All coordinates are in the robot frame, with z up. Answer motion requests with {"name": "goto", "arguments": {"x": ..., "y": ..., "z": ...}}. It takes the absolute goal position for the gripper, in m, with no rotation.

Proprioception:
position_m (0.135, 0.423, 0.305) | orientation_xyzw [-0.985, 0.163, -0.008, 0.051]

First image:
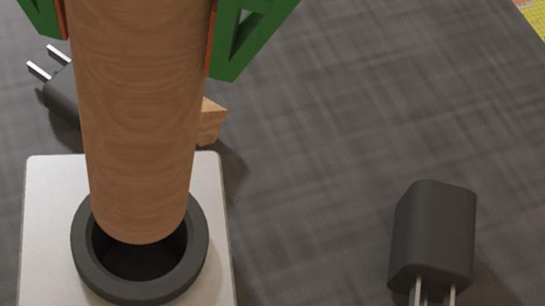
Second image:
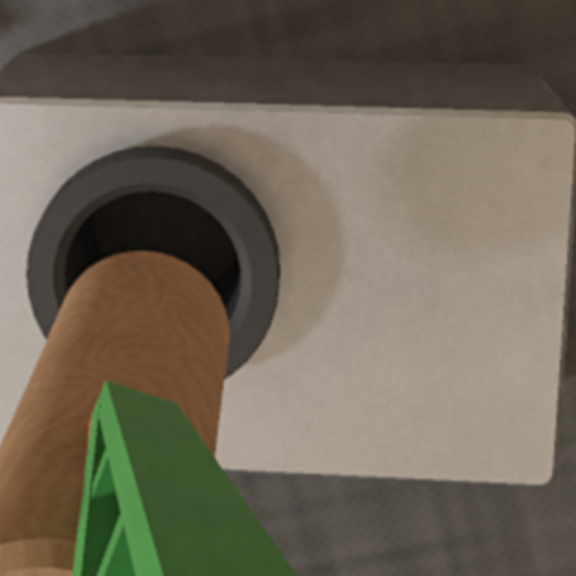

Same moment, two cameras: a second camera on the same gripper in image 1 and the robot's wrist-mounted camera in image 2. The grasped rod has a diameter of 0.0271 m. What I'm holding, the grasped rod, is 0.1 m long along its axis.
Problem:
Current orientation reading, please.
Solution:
[-0.985, 0.163, -0.008, 0.051]
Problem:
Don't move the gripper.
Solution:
{"name": "goto", "arguments": {"x": 0.135, "y": 0.423, "z": 0.305}}
